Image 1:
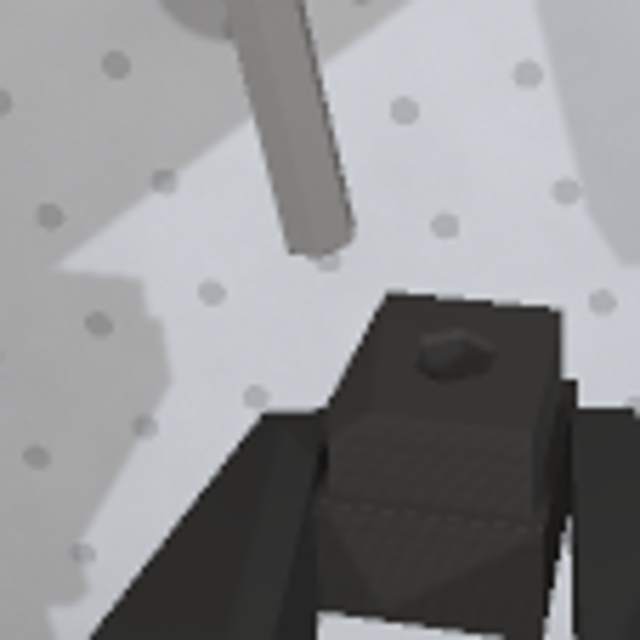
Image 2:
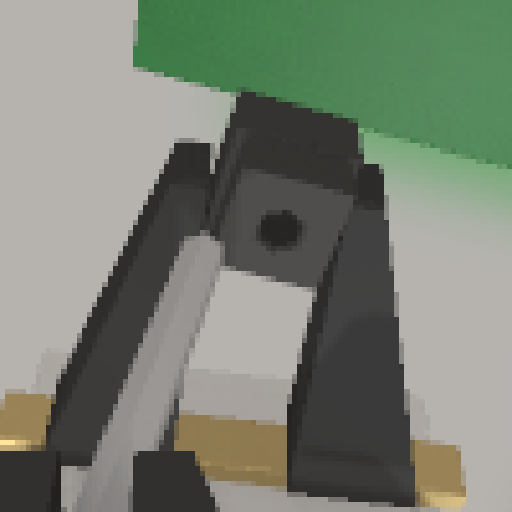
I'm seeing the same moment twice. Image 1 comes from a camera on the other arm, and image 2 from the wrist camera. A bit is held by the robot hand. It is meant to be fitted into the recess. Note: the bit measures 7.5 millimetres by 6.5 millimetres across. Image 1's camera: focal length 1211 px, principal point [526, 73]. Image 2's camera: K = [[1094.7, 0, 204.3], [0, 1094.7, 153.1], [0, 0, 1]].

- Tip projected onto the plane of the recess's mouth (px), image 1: [328, 339]
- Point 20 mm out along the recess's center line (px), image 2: [281, 305]
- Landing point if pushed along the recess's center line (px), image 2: [207, 210]

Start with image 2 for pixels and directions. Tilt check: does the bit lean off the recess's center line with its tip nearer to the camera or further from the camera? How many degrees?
Further, 2.4°

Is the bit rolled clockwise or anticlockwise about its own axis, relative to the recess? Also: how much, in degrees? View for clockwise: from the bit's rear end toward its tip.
Can't tell exactly from this view: probably between 12.0° clockwise and 20.0° anticlockwise. I'd look again from closer, or from another side.
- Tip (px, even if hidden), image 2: [204, 250]

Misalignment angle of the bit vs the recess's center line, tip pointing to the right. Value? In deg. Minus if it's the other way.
+9.4

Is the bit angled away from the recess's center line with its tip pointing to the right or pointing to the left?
Right
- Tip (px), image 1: [323, 242]
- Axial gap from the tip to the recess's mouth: 11.4 mm
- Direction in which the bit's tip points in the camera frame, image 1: [0.16, 0.93, 0.33]

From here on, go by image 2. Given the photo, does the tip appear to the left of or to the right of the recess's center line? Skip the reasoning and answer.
Left

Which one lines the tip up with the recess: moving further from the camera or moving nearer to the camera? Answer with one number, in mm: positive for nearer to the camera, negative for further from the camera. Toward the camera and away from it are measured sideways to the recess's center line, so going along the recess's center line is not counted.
-3.8
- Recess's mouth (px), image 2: [280, 231]
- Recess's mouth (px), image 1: [452, 354]
